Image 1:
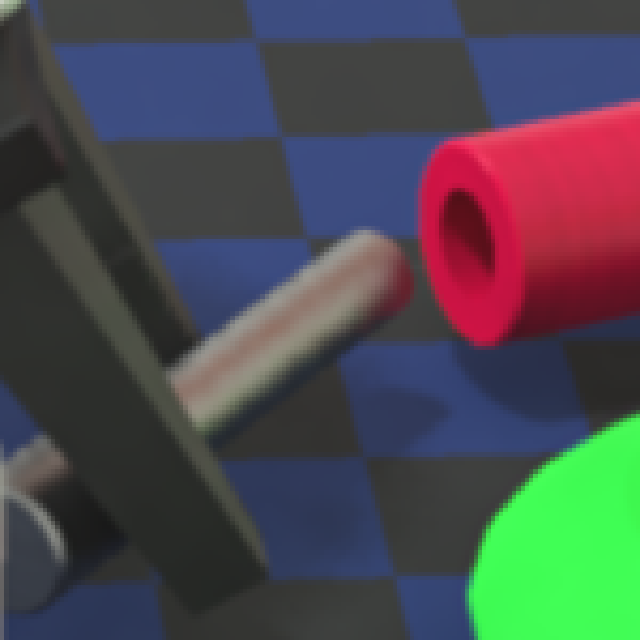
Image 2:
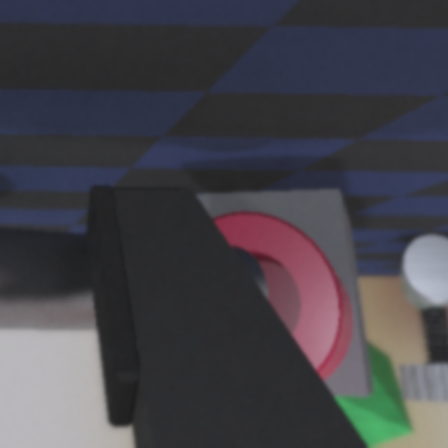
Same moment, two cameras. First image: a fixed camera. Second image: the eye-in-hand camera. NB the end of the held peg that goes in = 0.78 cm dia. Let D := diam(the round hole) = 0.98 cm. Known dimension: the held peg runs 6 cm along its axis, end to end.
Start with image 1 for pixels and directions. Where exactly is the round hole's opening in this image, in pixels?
(467,244)
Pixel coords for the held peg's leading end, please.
(377,271)
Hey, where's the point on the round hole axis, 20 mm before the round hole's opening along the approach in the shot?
(260,288)
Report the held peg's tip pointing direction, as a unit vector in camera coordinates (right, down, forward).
[0.52, -0.45, 0.73]
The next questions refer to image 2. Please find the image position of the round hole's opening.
(251,299)
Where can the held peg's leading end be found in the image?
(238,288)
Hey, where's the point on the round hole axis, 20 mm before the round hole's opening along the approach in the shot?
(226,288)
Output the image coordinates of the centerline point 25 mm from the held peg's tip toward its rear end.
(49,279)
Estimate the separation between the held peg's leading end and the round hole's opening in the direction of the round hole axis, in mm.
8.8 mm
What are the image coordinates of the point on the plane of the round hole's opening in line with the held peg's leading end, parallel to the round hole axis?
(249,293)
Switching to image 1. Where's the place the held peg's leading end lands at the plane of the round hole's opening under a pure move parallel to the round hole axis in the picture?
(468,252)
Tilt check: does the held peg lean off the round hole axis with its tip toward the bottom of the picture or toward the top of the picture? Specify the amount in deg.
up, 15 degrees
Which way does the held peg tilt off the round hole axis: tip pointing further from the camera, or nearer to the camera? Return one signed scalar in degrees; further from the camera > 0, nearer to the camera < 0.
28
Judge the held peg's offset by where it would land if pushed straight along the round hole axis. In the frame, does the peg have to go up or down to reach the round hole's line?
It has to go up in the frame.
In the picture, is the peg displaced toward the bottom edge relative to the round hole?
Yes
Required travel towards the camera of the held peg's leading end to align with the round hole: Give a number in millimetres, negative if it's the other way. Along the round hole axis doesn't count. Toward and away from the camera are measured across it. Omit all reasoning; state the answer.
0.1
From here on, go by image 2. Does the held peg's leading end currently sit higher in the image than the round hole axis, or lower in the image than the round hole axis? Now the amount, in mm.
higher, 0.6 mm
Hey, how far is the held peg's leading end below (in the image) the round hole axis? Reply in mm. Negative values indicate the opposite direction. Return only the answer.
-0.6
